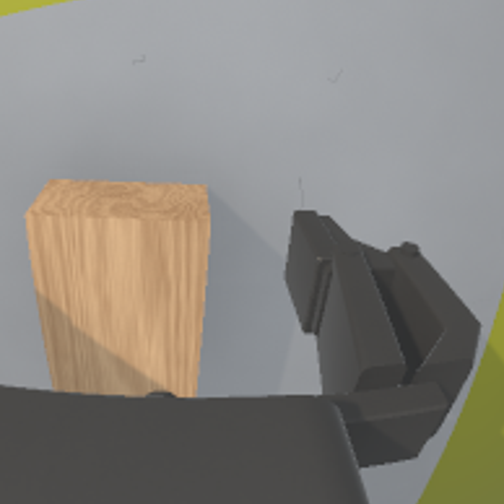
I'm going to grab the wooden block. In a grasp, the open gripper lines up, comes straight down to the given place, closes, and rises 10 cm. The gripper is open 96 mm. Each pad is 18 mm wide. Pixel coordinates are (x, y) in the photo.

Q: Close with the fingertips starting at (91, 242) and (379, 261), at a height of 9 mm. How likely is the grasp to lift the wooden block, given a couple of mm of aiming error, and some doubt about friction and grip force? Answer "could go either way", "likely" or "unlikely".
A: unlikely
